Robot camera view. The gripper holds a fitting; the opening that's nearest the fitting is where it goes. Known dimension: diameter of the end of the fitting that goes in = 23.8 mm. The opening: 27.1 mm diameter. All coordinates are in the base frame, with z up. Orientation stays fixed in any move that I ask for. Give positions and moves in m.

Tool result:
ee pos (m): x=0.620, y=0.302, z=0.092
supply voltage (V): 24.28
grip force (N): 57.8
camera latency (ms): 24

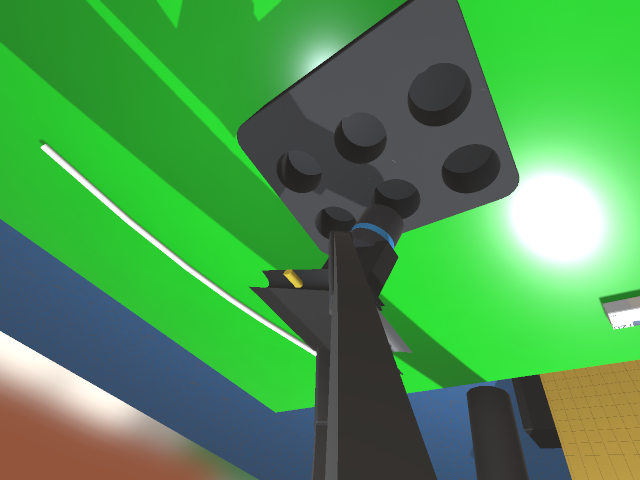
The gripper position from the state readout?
x=0.620, y=0.302, z=0.092
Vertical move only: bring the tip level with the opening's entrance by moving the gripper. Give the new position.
x=0.620, y=0.302, z=0.077
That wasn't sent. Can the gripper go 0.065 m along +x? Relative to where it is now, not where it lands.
x=0.065, y=0.000, z=0.000
